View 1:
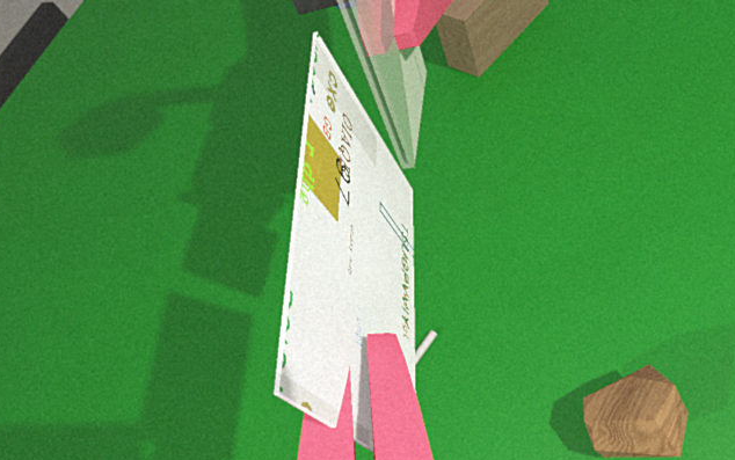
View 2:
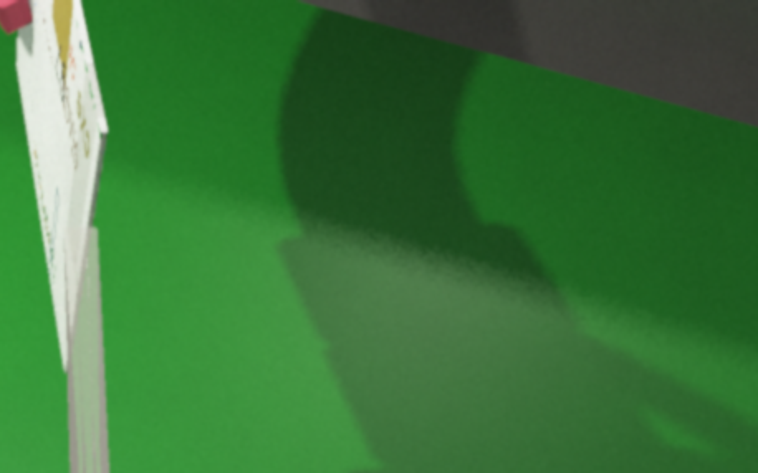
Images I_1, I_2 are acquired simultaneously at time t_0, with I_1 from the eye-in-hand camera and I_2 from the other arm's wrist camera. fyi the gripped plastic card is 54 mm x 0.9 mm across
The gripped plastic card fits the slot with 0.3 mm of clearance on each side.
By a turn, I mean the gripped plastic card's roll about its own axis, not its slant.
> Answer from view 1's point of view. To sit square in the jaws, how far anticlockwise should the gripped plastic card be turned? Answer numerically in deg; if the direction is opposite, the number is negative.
-26.4
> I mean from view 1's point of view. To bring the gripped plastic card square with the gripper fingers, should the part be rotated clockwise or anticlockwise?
clockwise
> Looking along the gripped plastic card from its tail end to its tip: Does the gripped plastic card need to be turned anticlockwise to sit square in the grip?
no
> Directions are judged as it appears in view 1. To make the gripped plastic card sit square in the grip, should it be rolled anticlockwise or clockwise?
clockwise
